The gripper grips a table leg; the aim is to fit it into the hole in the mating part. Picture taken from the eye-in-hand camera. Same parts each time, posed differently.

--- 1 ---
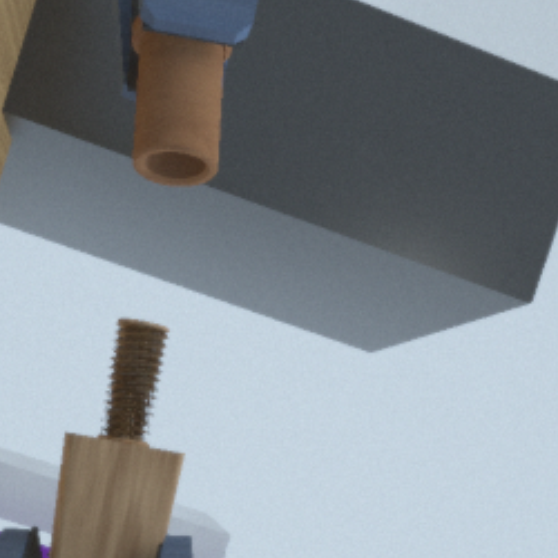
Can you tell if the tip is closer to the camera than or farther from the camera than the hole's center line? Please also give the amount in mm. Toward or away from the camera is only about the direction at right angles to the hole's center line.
Farther, 4.5 mm
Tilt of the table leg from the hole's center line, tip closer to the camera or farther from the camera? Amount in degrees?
Closer, 9.7°
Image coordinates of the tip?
[143, 324]
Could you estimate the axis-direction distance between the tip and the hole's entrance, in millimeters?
27.9 mm

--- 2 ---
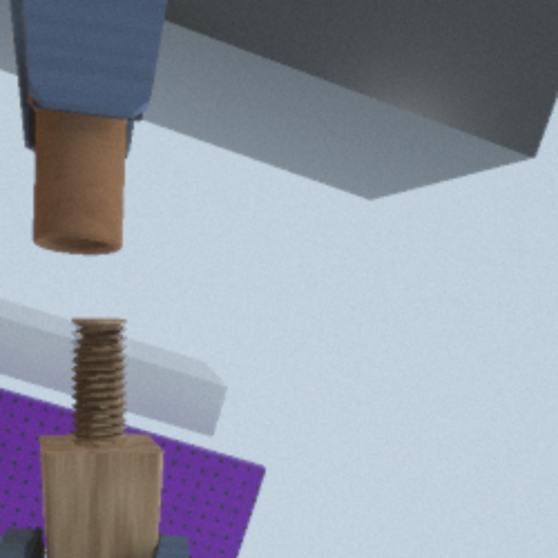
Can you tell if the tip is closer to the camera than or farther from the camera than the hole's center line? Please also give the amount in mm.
Closer, 1.4 mm
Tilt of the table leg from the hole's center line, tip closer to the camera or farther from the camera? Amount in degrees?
Closer, 10.2°
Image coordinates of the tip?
[99, 318]
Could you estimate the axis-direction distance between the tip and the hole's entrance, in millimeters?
12.5 mm

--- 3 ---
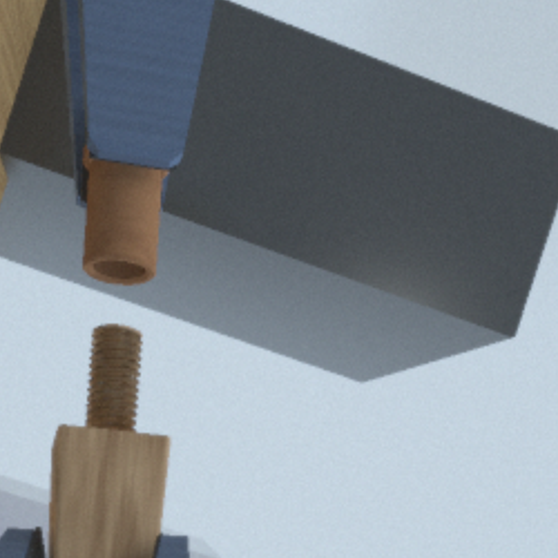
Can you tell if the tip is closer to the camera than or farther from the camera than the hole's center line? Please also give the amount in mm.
Closer, 15.1 mm
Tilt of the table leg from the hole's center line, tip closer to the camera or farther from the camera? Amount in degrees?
Farther, 2.1°
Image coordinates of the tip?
[117, 332]
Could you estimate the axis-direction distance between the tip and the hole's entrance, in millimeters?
18.0 mm

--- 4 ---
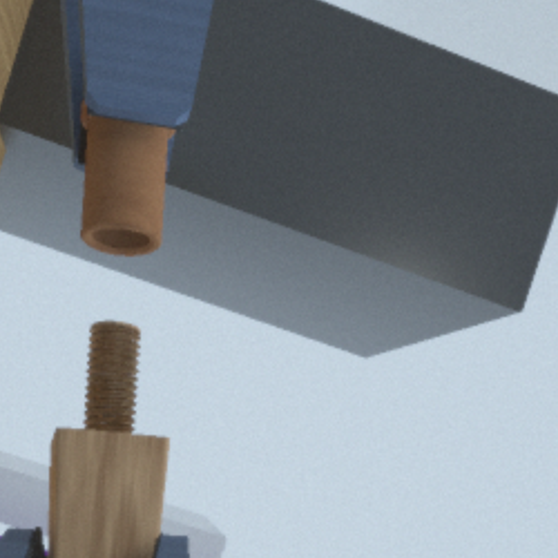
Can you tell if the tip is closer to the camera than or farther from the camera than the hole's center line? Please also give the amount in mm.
0.0 mm
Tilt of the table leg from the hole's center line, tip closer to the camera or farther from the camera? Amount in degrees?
0.0°
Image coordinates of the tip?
[115, 328]
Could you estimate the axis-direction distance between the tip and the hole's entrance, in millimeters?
17.0 mm

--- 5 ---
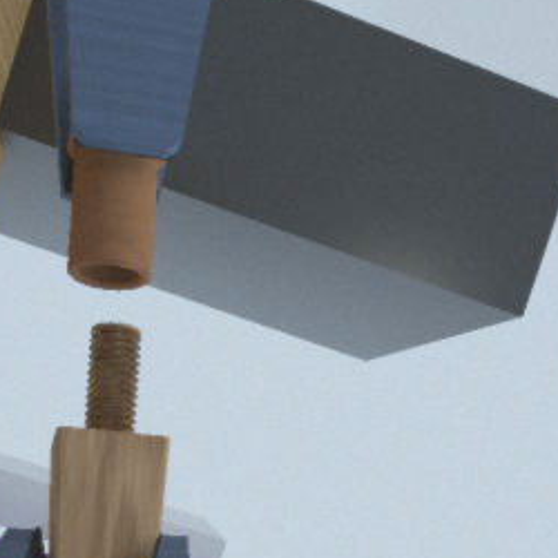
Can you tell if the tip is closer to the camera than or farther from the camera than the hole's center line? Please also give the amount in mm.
Farther, 7.7 mm
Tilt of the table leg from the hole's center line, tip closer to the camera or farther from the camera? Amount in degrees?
Farther, 1.5°
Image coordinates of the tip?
[116, 329]
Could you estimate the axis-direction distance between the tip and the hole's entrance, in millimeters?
7.5 mm

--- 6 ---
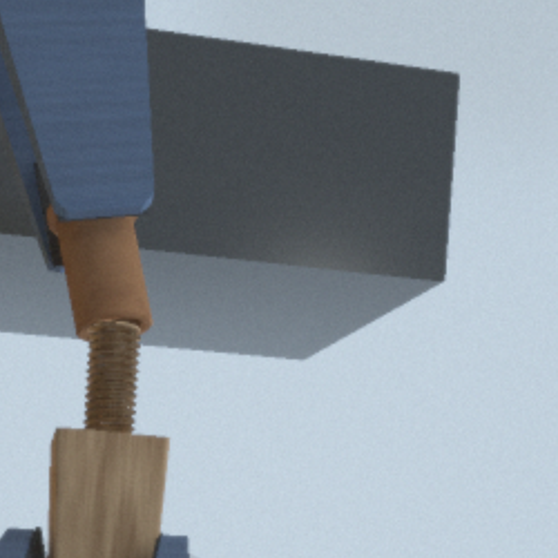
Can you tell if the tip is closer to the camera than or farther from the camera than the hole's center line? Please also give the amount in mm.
Closer, 10.1 mm
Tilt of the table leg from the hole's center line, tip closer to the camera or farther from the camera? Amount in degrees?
Closer, 2.2°
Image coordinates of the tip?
[115, 328]
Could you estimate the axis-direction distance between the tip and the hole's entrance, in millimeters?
3.1 mm

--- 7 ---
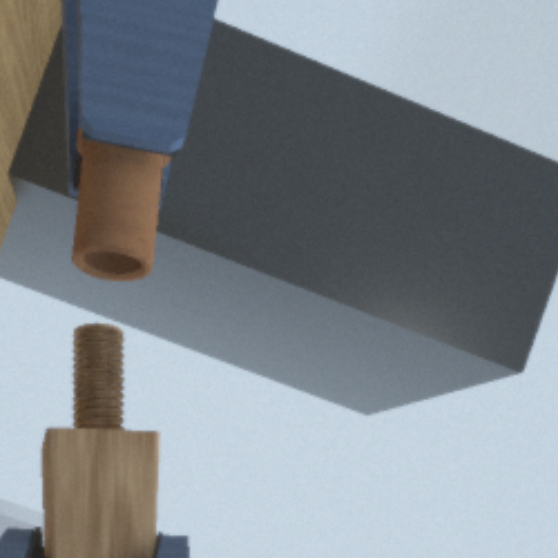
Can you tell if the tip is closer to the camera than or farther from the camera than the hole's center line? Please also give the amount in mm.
Farther, 3.2 mm
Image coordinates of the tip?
[98, 331]
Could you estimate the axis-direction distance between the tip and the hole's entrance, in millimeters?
12.2 mm

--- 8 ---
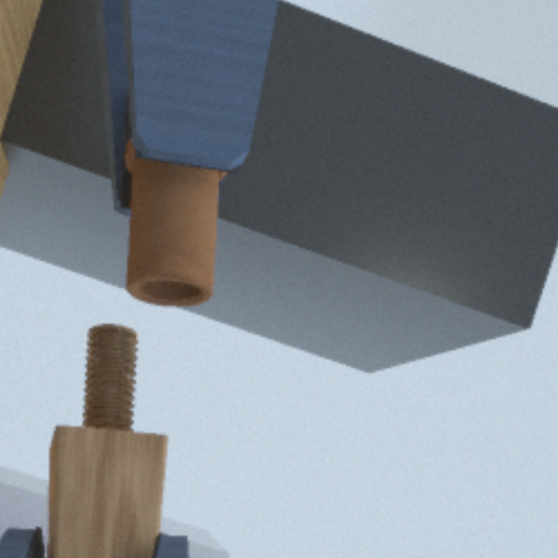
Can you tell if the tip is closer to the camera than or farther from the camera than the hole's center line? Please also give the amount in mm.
Farther, 16.9 mm
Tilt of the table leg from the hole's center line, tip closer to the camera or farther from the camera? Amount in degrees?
Farther, 3.0°
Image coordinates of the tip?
[113, 332]
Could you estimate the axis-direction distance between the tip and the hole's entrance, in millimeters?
2.7 mm
